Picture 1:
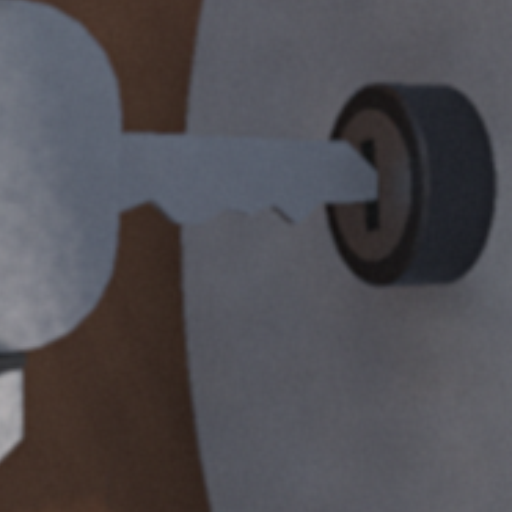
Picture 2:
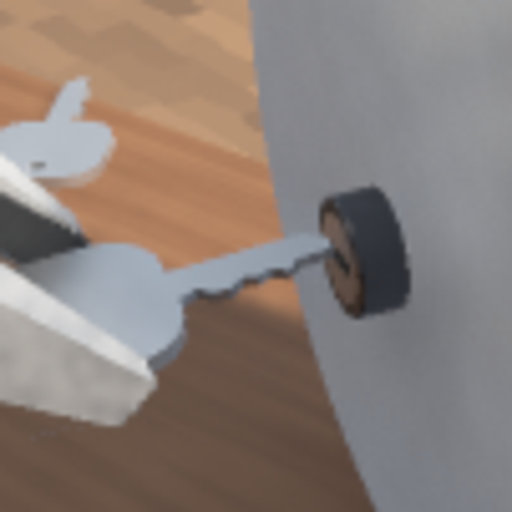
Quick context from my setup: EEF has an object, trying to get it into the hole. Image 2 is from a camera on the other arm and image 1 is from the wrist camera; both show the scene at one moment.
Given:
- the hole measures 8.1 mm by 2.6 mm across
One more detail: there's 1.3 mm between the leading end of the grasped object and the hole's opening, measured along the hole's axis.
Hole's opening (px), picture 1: x=370, y=185
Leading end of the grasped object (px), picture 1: x=372, y=185
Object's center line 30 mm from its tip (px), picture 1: x=33, y=175
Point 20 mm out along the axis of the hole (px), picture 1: x=161, y=187
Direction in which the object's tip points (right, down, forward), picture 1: [0.93, 0.03, 0.36]
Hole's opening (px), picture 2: x=339, y=258
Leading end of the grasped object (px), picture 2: x=331, y=246
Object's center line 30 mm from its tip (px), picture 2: x=126, y=306
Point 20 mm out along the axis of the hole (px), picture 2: x=205, y=291
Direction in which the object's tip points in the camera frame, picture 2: [0.94, -0.29, 0.18]
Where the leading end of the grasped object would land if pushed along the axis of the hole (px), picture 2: x=339, y=244
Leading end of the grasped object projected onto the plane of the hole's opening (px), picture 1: x=385, y=185
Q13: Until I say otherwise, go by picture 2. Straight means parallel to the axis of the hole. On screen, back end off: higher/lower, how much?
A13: Lower, 3°
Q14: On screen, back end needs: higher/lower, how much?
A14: Higher, 3°
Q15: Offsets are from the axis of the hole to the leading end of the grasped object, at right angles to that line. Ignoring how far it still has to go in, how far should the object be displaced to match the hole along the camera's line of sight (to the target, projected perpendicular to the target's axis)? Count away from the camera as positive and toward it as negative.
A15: +1.5 mm
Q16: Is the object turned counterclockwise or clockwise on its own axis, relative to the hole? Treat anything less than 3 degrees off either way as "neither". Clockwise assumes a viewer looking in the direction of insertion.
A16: Clockwise
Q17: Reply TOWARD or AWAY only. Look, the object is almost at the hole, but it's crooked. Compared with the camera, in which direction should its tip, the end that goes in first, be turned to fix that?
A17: AWAY
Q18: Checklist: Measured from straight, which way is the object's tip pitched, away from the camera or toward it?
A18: The tip is pitched 5° toward the camera.
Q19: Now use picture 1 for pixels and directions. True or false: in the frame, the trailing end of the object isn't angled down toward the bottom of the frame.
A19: True
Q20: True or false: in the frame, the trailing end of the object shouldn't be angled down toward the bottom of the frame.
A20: False
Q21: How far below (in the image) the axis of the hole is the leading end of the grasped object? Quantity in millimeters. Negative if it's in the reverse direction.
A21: 0.1
